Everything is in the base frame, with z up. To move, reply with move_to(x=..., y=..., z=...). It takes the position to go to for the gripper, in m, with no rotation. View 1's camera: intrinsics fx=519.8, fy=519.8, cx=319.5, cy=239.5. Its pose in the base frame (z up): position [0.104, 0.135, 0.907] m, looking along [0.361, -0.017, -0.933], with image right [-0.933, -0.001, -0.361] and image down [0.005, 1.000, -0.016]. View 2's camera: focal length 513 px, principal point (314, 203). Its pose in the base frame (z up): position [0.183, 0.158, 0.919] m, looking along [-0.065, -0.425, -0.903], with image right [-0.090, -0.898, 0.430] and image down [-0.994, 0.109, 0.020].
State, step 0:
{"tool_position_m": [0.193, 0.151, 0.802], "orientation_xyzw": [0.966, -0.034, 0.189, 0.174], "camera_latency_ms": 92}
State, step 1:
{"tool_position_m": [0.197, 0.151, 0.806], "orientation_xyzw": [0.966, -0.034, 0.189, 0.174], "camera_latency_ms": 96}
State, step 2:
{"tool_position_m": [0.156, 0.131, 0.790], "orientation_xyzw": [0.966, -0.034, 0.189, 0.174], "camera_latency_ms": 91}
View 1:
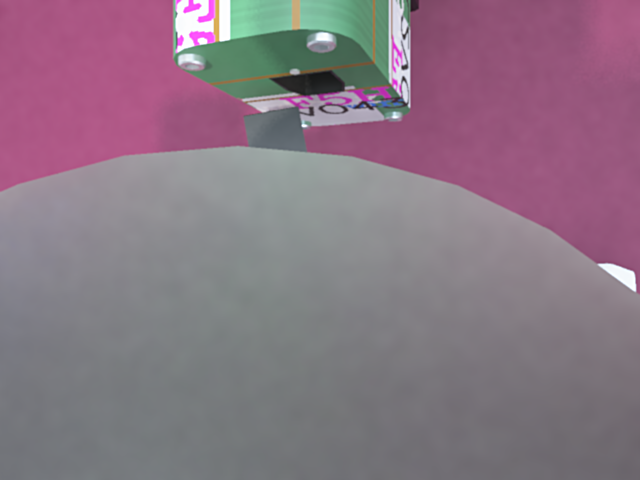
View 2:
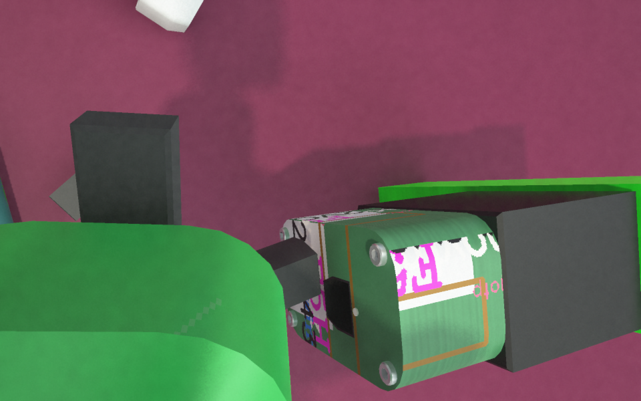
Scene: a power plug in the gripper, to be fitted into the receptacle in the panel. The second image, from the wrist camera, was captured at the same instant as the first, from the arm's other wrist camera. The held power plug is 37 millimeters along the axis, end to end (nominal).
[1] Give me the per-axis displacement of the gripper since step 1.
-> [-0.041, -0.020, -0.016]

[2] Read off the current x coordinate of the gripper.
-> 0.156
